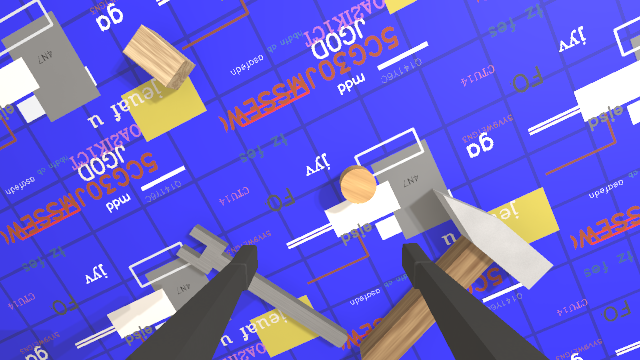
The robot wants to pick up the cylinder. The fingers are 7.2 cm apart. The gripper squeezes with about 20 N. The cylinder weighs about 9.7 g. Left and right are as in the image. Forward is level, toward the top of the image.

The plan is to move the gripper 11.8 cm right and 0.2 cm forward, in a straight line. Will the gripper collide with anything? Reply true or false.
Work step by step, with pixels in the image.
Path of the gripper's tip: (329, 255) to (569, 253)
Height above the table: 13.3 cm to 13.3 cm
Nothing is in the way.
Answer: false
